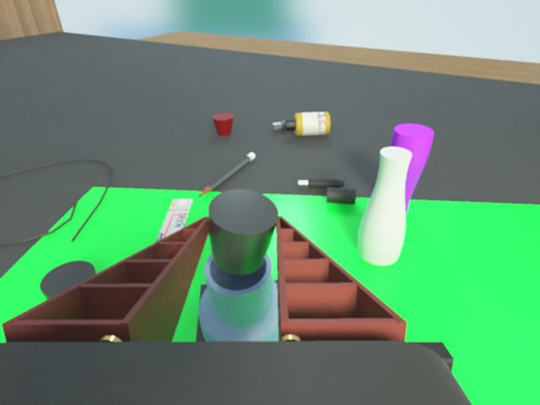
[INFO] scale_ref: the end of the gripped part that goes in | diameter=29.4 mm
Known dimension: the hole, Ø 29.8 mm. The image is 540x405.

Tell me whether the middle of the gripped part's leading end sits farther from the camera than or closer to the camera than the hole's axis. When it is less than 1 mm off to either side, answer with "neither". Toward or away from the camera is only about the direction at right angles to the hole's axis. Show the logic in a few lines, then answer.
Leading end at (238, 255), hole at (238, 266)
Gap along the axis ≈ 14.0 mm
Pushed straight in, it lands at (239, 272)
Its miss has a component of 6.4 px closer to the camera
Scale that way ≈ 1.54 px/mm
Offset = 6.4 / 1.54 = 4.2 mm
So: closer

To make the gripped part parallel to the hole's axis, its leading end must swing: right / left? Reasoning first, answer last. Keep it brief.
Leading end at (238, 255)
20 mm back along its center line: (242, 224)
If it were straight, that would be at (235, 226)
The difference has a component of 6.9 px right
At about 2.21 px/mm, that's 6.9 / 2.21 = 3.1 mm
Its back end leans asin(3.1 / 20) = 9° that way, so its leading end points left
So: right
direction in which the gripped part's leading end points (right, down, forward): [-0.15, 0.78, 0.60]
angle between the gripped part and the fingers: 69°
